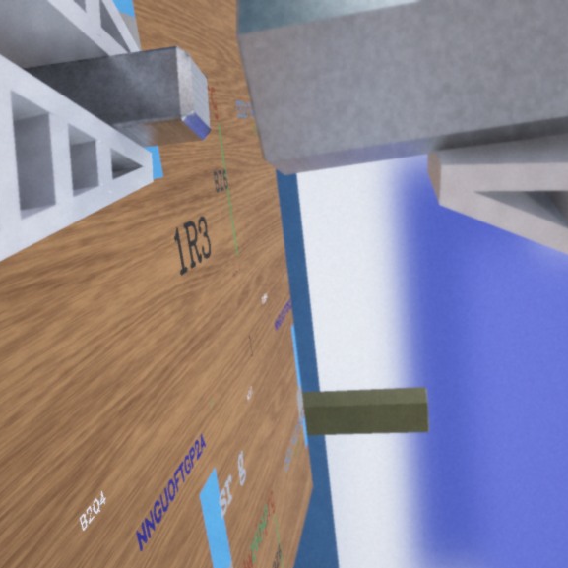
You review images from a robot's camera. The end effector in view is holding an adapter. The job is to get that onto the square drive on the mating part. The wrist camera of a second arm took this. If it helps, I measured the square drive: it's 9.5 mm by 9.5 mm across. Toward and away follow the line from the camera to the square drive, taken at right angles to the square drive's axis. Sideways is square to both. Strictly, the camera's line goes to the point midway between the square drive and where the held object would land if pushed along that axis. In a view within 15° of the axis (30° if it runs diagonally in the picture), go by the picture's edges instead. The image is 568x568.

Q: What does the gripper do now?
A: Swing the adapter's tail end 2° toward the bottom of the picture, pivoting on its leading end. Twist it 7° clockwise, as seen from its tail end. Move the adapter 0.1 cm toward the bottom of the picture and 1.9 cm further from the camera. Then slide it straight on.
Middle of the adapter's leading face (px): (261,72)
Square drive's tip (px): (200,94)
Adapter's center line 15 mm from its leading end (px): (411,46)
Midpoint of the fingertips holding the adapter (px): (439,36)
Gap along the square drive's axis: 1.2 cm
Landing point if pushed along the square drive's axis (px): (148,87)
